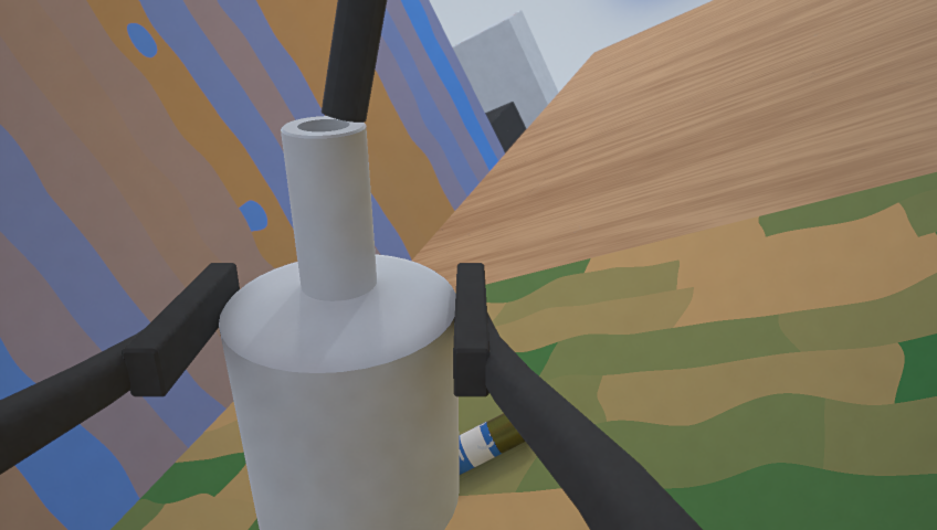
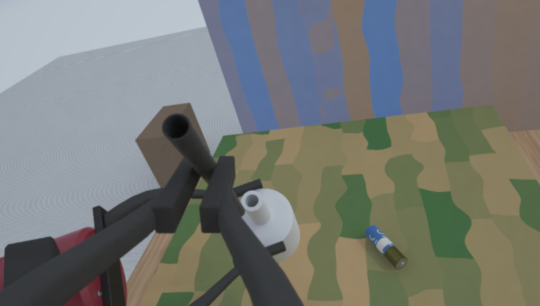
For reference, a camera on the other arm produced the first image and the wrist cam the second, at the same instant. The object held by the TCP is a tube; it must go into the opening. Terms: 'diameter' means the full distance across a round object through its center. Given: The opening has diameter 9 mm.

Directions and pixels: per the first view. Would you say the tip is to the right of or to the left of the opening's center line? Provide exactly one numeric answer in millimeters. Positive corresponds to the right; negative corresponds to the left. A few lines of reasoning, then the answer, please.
Tip at (343, 116), opening at (323, 125)
Gap along the axis ≈ 3.7 mm
Pushed straight in, it lands at (345, 139)
Its miss has a component of 20.8 px to the right
Scale that way ≈ 6.07 px/mm
Offset = 20.8 / 6.07 = 3.4 mm
So: 3.4

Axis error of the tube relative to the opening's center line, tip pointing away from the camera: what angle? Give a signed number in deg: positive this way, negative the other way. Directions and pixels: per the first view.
-1

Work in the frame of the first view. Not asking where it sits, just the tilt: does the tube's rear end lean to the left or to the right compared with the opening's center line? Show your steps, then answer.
Tip at (343, 116)
10 mm back along its center line: (354, 51)
If it were straight, that would be at (338, 50)
The difference has a component of 15.9 px to the right
At about 6.65 px/mm, that's 15.9 / 6.65 = 2.4 mm
Its rear end leans asin(2.4 / 10) = 14° that way, so its tip points to the left
So: right

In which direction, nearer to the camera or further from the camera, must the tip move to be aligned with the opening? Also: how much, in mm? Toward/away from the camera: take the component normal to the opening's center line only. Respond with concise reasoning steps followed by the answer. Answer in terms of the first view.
The first view: tip at (343, 116), opening at (323, 125)
The second view: tip at (239, 211), opening at (251, 200)
Let g be the gap along the axis, d the offset away from the first view's camera, and s the offset to the right in the first view
s ≈ 3.4 mm
In the first view it looks 1.2 mm out along the axis: 0.97 g + 0.24 d = 1.2
In the second view it looks -10.0 mm across the axis (right is positive): 1.0 d + 0.01 s = -10.0
Solving: g = 3.7 mm, d = -10.0 mm
So: 10.0 mm further
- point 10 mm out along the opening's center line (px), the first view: (317, 66)
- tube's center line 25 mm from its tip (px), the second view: (235, 205)
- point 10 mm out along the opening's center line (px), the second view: (248, 195)
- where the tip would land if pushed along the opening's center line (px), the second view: (241, 213)

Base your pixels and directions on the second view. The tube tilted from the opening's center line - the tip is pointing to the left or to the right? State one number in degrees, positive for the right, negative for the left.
-8

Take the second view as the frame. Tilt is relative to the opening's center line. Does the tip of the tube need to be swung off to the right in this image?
Yes.

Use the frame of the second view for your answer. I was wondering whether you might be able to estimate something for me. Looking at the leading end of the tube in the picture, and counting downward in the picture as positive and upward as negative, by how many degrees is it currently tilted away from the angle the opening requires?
-11°

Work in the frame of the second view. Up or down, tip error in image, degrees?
Up 11°
